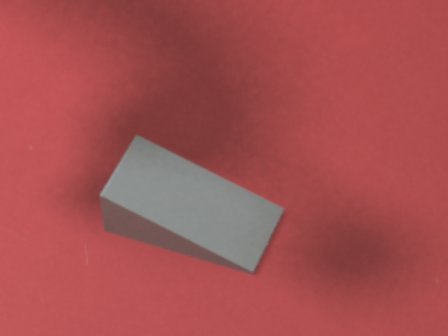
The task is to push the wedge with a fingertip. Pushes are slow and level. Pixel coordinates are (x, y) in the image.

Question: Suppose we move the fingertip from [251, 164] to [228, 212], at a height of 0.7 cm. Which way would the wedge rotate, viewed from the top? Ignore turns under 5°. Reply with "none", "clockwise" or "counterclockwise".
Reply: clockwise
